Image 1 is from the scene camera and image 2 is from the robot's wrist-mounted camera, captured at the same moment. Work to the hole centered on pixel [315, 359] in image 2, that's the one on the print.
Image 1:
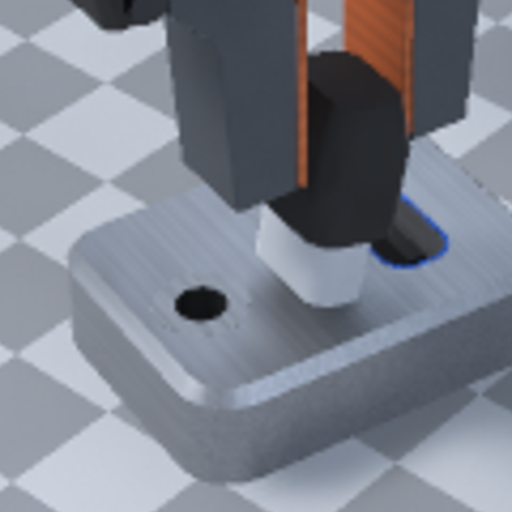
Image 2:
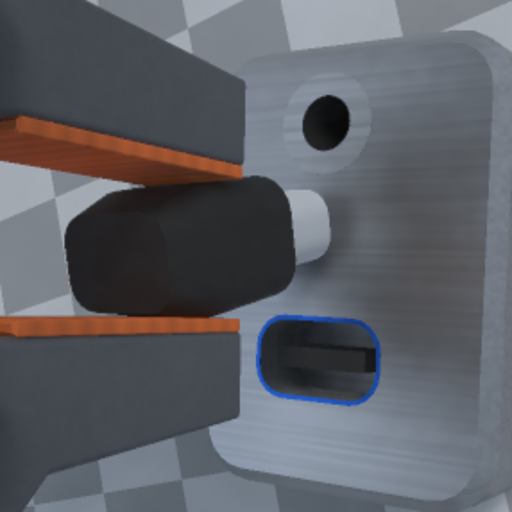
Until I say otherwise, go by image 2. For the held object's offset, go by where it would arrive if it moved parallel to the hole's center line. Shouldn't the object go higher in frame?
No
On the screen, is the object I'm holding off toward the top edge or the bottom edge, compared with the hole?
top
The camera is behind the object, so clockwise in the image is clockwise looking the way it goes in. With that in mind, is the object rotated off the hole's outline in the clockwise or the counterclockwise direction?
It's rotated off in the counterclockwise direction.
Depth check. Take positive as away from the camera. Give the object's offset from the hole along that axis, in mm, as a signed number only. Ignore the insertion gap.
+4.3
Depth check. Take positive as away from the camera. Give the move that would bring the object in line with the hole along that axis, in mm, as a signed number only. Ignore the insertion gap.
-4.3
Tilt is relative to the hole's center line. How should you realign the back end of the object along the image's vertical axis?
Tilt it up
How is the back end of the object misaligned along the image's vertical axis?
Tilted down
